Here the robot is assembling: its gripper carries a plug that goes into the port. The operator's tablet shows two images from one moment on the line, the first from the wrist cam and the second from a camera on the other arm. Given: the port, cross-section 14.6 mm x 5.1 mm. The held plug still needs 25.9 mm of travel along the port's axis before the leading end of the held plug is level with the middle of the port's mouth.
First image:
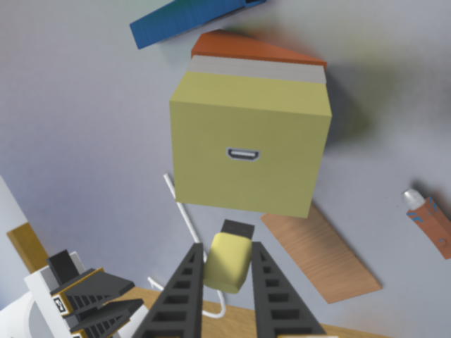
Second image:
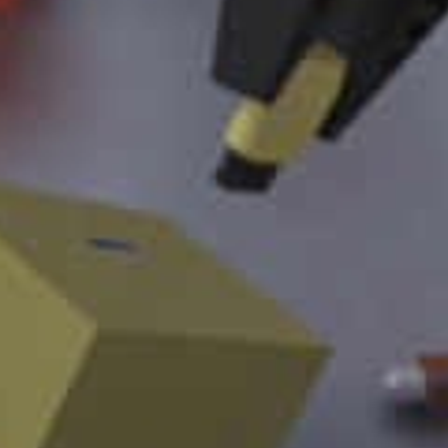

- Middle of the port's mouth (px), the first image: [243, 154]
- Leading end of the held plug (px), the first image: [239, 224]
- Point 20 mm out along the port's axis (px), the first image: [238, 180]
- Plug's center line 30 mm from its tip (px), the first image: [221, 283]
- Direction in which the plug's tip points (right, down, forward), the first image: [0.28, -0.69, 0.67]
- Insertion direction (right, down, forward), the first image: [0.14, -0.60, 0.79]
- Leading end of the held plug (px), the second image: [242, 187]
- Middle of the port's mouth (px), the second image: [116, 247]
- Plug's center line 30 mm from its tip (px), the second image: [312, 57]
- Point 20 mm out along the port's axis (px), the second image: [156, 163]
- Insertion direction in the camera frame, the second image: [-0.46, 0.86, 0.24]
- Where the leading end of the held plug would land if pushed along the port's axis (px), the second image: [186, 299]
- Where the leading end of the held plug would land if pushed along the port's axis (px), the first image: [245, 188]

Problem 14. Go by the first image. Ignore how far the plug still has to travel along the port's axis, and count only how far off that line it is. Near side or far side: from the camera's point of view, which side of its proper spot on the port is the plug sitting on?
Far side

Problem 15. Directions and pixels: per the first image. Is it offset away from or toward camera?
Away

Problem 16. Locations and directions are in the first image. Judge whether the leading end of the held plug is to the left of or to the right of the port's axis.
Right

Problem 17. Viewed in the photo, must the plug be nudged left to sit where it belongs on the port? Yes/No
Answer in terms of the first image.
Yes

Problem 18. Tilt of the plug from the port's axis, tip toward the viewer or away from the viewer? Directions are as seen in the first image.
Toward

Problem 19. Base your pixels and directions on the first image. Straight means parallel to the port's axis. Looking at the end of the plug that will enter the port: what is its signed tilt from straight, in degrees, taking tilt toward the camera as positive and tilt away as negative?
9°

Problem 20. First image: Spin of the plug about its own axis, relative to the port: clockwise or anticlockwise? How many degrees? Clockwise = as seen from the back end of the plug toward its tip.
Anticlockwise, 1°

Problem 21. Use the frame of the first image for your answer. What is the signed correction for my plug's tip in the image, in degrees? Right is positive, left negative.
-8°

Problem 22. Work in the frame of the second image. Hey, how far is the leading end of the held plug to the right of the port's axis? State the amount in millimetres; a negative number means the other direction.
17

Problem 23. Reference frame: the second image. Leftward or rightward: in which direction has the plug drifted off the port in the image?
Rightward
